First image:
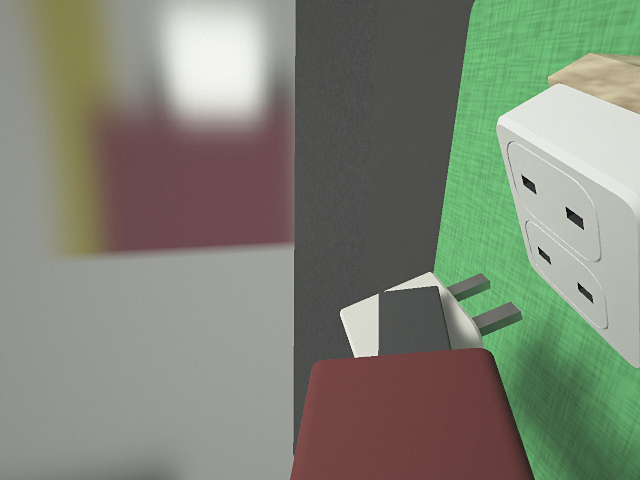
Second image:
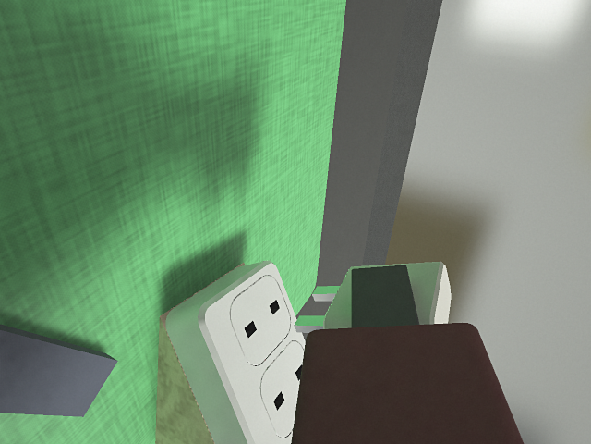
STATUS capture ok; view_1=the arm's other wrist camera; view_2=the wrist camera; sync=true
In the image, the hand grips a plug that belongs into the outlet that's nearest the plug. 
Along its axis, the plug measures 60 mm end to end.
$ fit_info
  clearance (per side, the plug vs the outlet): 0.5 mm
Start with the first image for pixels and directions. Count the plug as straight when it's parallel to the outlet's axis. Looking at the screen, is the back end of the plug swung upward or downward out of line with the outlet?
upward
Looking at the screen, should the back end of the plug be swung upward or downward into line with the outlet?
downward
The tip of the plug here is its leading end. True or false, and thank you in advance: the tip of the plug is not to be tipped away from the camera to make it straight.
True
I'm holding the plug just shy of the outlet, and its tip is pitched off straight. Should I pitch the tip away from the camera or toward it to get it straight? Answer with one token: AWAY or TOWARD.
TOWARD
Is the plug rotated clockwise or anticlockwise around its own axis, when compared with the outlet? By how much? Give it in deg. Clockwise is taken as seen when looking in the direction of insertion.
12° anticlockwise
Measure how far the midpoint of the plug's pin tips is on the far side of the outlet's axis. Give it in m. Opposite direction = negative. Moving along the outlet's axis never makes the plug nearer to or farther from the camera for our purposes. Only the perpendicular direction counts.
0.0023
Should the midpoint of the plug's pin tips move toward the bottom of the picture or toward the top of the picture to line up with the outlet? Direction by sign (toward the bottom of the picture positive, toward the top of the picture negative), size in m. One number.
0.0038
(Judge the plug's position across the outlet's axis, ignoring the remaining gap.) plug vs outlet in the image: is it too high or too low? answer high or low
high
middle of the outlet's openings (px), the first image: (563, 273)
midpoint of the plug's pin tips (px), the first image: (501, 294)
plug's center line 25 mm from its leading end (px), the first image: (440, 319)
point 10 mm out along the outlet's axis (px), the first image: (538, 286)
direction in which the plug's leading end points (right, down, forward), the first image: [0.92, -0.40, -0.02]
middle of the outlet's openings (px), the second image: (263, 317)
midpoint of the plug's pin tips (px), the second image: (306, 308)
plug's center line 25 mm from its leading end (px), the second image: (357, 307)
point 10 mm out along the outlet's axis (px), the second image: (279, 315)
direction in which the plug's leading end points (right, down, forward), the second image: [-0.86, 0.11, 0.49]
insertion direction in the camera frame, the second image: [-0.82, 0.24, 0.52]
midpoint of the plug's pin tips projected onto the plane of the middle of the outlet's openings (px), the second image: (268, 313)
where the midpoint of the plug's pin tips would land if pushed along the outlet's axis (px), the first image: (555, 265)
